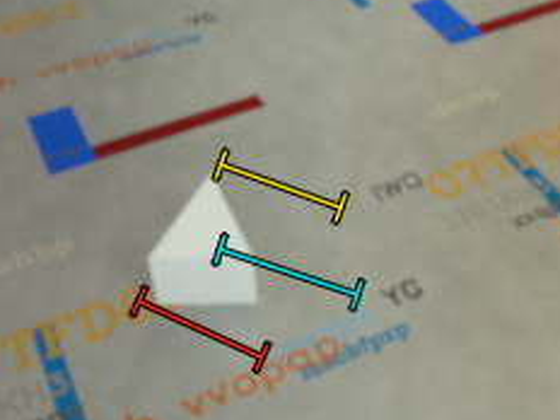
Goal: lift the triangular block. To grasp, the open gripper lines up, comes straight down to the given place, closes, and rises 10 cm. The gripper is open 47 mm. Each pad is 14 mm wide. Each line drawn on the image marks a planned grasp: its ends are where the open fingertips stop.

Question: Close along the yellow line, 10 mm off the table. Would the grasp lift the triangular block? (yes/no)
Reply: no
